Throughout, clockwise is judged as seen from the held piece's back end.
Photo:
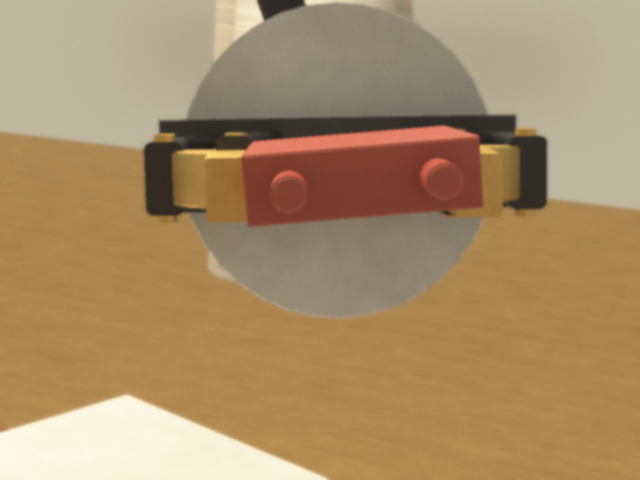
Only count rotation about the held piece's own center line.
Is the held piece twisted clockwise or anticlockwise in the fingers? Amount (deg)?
4° clockwise
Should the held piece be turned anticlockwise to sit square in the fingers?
yes
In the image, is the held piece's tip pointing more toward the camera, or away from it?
toward
